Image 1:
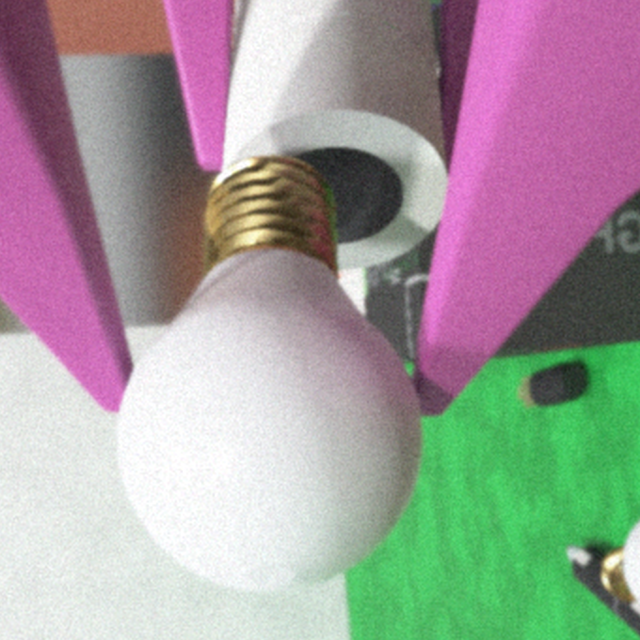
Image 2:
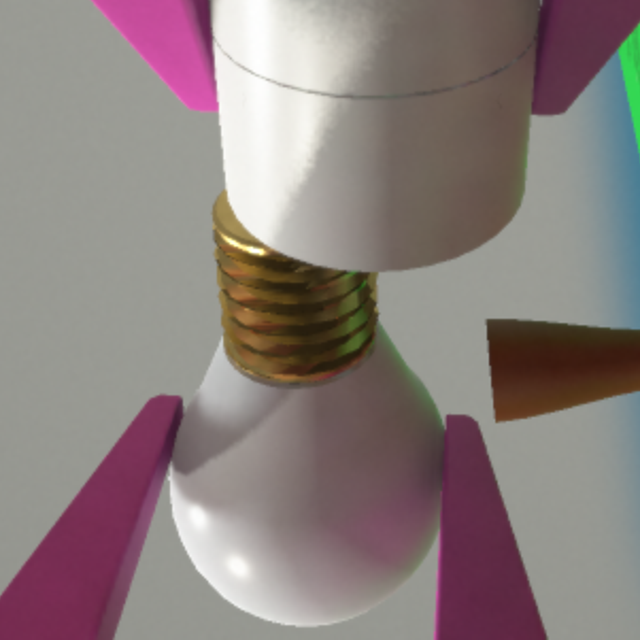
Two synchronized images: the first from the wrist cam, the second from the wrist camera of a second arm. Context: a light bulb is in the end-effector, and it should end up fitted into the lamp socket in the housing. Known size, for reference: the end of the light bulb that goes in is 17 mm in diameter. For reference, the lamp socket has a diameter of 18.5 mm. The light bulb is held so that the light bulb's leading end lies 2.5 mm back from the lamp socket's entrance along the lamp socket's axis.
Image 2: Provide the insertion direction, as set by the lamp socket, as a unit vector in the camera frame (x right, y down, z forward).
[0.01, -0.87, -0.49]
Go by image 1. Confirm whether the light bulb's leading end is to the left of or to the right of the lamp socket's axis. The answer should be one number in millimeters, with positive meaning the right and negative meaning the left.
-8
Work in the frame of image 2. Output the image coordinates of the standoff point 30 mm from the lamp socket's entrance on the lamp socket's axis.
(377, 386)
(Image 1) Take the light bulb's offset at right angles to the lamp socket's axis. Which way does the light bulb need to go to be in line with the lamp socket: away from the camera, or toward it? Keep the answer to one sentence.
It needs to go away from the camera.
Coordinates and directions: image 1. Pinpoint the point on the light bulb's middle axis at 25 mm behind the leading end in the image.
(270, 351)
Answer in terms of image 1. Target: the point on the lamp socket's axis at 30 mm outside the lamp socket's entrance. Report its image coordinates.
(336, 388)
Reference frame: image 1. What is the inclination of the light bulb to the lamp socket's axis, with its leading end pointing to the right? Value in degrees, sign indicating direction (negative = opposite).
-2
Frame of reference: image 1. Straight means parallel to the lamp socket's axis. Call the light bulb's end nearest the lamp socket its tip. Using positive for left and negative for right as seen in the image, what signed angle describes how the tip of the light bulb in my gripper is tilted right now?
2°
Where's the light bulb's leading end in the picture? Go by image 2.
(292, 201)
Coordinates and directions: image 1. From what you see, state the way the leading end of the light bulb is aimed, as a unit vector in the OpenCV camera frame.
[-0.01, -0.82, 0.58]
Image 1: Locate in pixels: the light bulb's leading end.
(270, 202)
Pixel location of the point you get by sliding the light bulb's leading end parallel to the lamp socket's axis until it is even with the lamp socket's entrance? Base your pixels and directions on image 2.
(291, 180)
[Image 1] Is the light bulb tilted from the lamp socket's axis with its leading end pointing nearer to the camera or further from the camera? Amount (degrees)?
4 degrees further
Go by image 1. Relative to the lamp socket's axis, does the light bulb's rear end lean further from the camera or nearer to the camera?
nearer
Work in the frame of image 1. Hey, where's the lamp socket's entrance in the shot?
(334, 198)
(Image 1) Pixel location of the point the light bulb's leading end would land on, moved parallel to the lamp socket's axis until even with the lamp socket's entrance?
(271, 187)
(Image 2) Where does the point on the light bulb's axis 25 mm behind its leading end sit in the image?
(306, 390)
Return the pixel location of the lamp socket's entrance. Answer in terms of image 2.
(376, 173)
